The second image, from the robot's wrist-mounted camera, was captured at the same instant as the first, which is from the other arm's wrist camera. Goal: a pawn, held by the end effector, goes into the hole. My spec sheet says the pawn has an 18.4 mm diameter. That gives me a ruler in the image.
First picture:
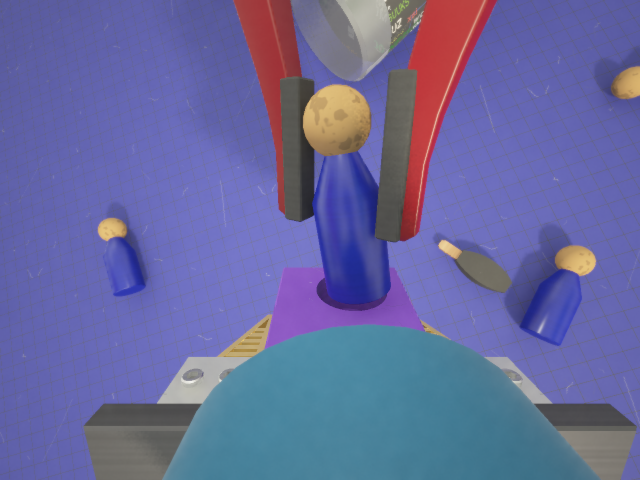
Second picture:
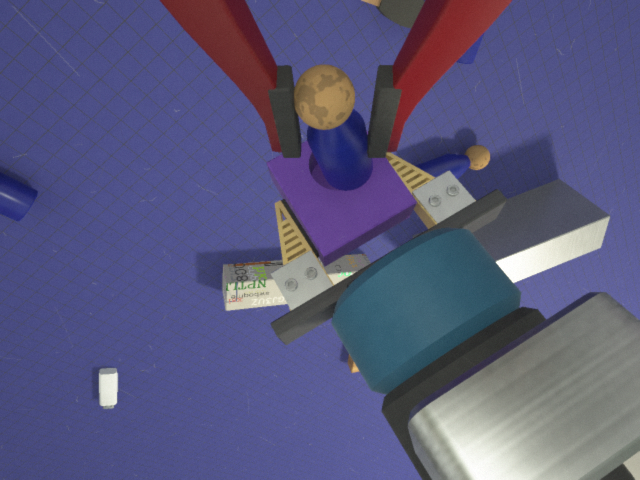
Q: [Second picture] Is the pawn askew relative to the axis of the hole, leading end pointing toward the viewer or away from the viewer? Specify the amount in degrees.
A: Away, 1 degree

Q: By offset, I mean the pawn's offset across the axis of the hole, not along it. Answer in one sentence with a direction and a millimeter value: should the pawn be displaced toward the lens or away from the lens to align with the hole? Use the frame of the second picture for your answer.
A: It should be displaced 3 mm away from the lens.

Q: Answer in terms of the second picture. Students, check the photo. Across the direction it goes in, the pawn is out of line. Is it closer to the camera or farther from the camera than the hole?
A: Closer

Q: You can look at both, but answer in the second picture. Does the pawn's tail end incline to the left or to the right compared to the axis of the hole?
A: Left

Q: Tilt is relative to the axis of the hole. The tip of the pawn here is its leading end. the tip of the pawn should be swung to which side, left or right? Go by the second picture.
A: left
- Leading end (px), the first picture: (358, 288)
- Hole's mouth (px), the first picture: (351, 289)
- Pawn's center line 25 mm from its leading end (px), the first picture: (347, 204)
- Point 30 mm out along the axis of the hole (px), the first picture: (356, 195)
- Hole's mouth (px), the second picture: (337, 163)
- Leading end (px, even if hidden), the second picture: (348, 167)
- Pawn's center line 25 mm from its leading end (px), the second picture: (336, 134)
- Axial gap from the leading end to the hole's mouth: 4 mm
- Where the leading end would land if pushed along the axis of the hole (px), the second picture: (347, 171)
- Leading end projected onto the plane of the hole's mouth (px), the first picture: (358, 298)
